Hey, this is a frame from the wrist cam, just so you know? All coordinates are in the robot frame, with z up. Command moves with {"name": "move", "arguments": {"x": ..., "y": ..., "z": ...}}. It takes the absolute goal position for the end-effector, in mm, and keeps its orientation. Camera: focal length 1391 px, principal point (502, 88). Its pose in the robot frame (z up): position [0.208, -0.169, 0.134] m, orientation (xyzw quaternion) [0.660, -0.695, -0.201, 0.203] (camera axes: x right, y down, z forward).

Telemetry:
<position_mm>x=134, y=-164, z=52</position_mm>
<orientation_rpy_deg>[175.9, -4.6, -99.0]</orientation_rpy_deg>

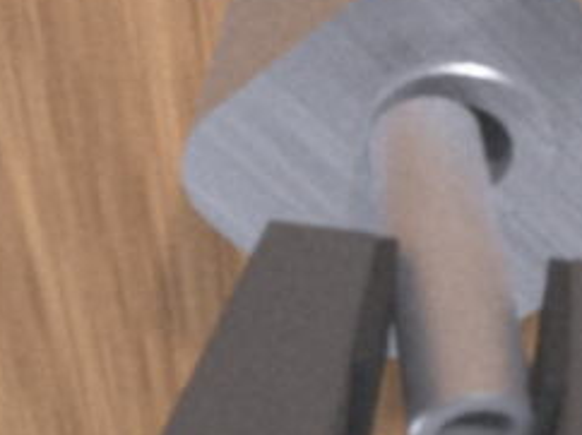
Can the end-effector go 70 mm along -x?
{"name": "move", "arguments": {"x": 64, "y": -164, "z": 52}}

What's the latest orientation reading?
[175.9, -4.6, -99.0]

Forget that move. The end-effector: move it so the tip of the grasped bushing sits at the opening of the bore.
{"name": "move", "arguments": {"x": 131, "y": -167, "z": 50}}
